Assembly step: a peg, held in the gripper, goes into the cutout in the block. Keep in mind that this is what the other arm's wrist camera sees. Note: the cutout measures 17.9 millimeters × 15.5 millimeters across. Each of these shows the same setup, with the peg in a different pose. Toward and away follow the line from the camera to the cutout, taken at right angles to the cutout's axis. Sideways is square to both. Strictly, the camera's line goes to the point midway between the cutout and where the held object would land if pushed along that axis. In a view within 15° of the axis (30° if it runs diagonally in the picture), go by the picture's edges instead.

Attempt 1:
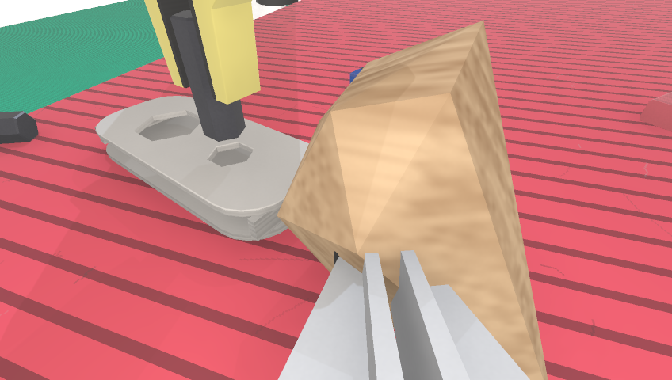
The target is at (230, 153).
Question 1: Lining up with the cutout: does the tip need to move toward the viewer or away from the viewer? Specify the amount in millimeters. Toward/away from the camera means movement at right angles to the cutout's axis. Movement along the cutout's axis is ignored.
0.0 mm
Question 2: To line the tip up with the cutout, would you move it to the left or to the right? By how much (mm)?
0.0 mm
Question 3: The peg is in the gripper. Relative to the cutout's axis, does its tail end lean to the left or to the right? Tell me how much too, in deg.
0.0°
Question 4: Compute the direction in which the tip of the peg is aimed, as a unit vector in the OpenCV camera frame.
[0.01, 0.78, 0.62]
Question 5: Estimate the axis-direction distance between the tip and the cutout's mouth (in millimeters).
9.4 mm

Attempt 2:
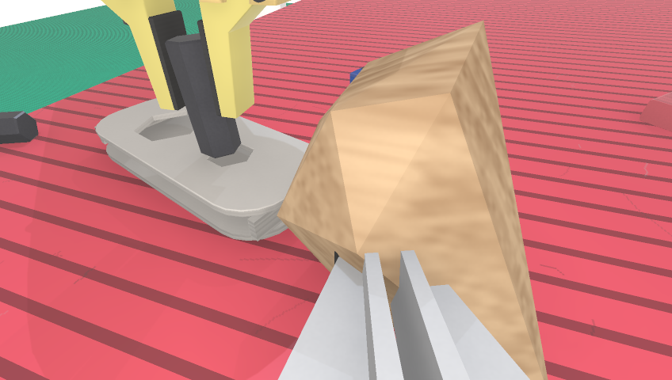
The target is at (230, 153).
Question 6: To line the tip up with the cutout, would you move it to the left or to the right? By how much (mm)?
Right, 2.9 mm
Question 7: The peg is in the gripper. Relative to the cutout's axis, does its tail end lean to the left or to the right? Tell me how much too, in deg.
Left, 1.4°
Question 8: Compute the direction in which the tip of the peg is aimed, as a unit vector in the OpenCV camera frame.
[0.06, 0.81, 0.58]
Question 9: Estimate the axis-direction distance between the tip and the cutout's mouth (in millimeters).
2.3 mm

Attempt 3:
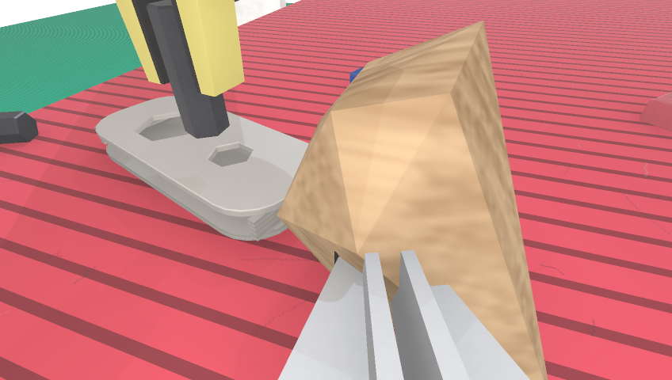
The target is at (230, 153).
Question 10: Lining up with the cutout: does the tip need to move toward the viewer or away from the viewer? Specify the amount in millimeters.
Away, 2.3 mm
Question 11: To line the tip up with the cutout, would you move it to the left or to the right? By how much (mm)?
Right, 5.7 mm
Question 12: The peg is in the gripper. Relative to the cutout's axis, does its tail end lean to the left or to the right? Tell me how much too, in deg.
Right, 0.5°
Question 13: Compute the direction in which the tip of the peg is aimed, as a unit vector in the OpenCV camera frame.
[0.01, 0.80, 0.60]
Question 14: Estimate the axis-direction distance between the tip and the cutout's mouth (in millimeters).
12.9 mm

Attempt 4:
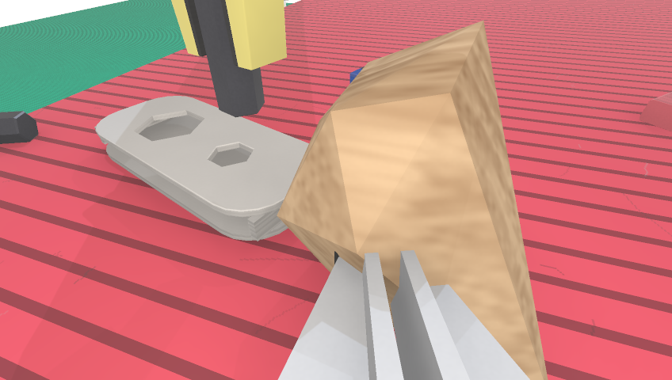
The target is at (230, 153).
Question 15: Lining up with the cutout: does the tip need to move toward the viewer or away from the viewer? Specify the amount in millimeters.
Away, 8.9 mm
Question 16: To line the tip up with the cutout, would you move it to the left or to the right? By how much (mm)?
Left, 7.6 mm
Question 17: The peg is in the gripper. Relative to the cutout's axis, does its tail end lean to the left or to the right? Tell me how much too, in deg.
Right, 0.9°
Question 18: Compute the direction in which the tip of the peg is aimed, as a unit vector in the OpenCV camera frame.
[-0.02, 0.77, 0.64]
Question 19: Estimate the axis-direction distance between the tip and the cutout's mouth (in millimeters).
21.9 mm

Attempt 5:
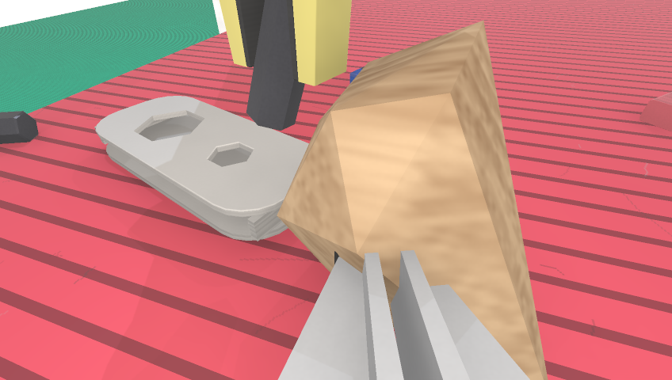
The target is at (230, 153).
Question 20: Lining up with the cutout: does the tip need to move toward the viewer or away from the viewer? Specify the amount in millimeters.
Away, 20.9 mm
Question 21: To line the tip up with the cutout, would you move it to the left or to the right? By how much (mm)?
Left, 15.6 mm
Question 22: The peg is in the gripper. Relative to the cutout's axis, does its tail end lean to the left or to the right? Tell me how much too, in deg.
Right, 18.5°
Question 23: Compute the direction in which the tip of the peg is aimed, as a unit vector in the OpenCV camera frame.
[-0.29, 0.80, 0.52]
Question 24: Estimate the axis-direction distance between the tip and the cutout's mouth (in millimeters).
22.0 mm

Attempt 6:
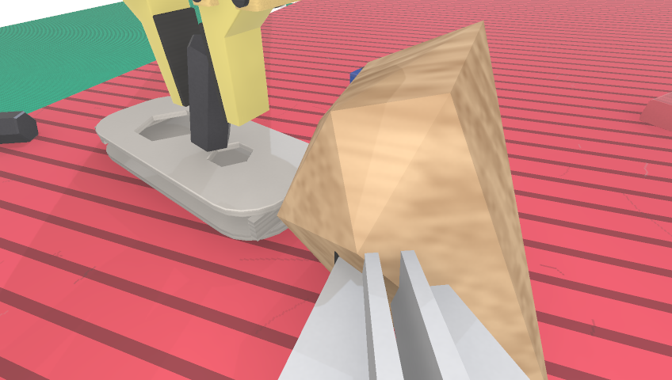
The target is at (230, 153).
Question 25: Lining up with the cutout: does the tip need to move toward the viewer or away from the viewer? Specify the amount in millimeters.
Toward, 6.9 mm
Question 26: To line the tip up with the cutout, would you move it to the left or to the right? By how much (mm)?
Right, 6.0 mm
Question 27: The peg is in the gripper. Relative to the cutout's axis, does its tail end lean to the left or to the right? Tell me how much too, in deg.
Right, 11.7°
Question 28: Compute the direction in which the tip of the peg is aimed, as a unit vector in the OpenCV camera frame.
[-0.30, 0.60, 0.74]
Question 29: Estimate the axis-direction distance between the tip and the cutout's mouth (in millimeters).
4.2 mm

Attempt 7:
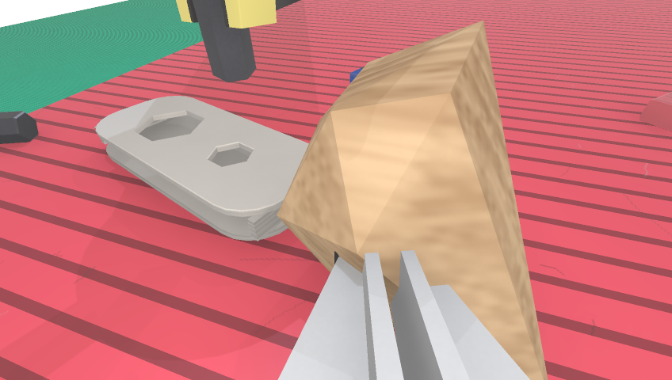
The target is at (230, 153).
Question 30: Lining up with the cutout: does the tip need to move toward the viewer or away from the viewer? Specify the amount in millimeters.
Toward, 6.1 mm
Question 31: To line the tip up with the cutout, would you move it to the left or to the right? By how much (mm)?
Left, 7.9 mm
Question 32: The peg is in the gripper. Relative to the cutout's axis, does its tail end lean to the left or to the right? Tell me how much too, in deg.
Left, 1.7°
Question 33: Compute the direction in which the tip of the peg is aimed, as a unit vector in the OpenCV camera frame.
[0.00, 0.71, 0.70]
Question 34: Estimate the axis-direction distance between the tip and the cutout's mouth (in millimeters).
28.7 mm

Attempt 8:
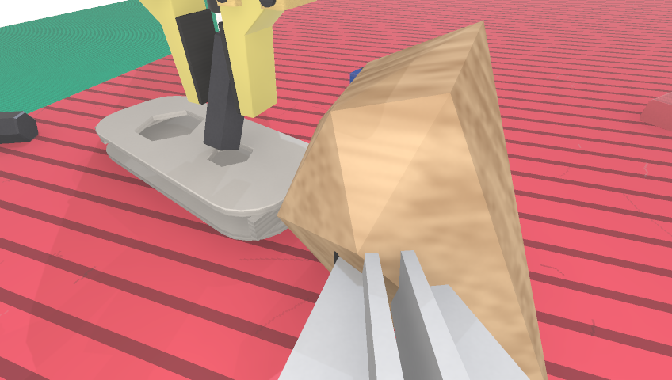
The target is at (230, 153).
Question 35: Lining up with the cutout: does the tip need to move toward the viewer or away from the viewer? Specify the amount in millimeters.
Toward, 4.4 mm
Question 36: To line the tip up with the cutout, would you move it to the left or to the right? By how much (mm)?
Right, 2.3 mm
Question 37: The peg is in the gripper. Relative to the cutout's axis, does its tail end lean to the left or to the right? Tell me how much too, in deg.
Right, 19.3°
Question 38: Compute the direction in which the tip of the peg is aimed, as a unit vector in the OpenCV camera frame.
[-0.27, 0.86, 0.44]
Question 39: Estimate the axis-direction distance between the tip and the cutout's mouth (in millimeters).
2.5 mm
